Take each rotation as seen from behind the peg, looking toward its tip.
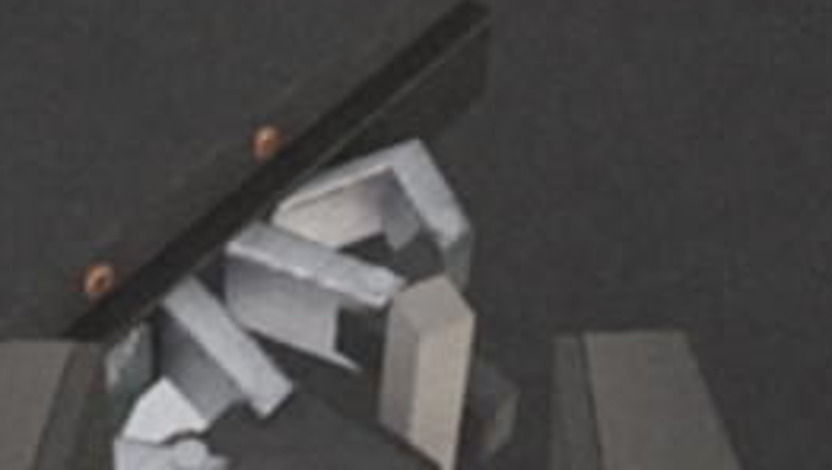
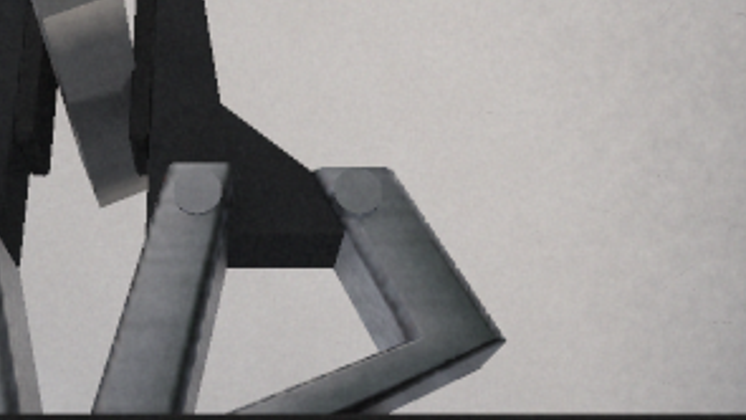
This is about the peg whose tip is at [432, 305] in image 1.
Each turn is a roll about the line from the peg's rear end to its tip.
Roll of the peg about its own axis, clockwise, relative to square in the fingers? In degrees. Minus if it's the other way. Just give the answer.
-23
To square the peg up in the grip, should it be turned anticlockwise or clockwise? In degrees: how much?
23 degrees clockwise
